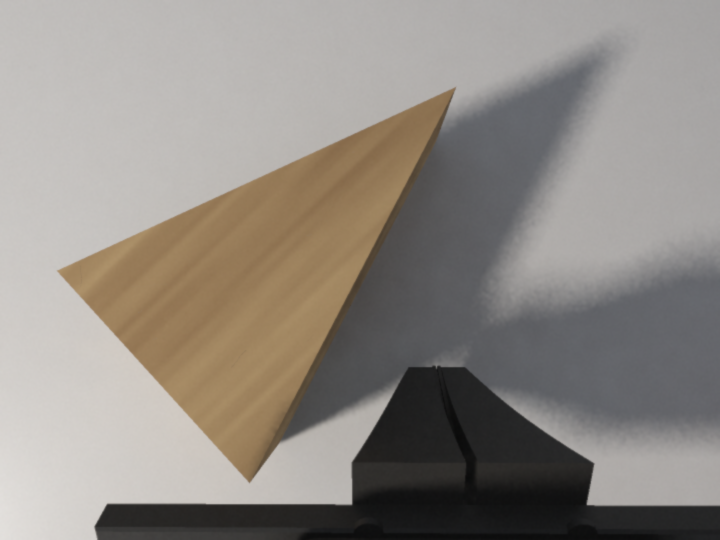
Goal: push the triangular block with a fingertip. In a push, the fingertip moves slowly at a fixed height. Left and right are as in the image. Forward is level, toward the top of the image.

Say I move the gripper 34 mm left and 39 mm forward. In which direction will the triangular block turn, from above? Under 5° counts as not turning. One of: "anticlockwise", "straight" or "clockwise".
anticlockwise

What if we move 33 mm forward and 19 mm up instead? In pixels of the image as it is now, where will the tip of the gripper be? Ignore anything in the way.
(443, 251)

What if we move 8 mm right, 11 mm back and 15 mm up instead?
(476, 446)
